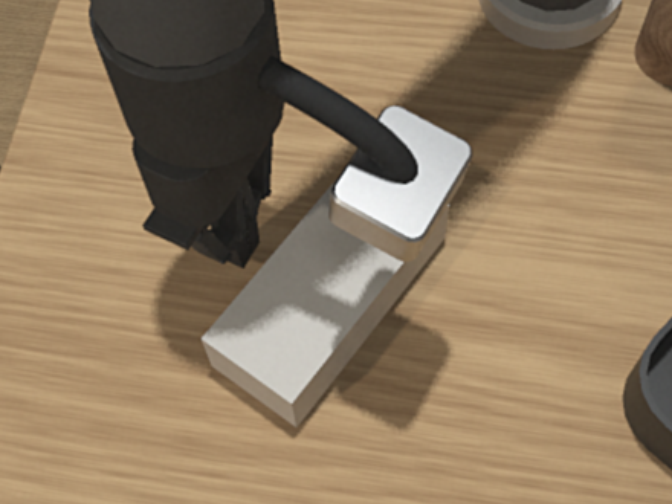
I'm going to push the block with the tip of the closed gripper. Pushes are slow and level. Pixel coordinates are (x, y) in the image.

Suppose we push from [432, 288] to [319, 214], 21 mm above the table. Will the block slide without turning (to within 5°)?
No
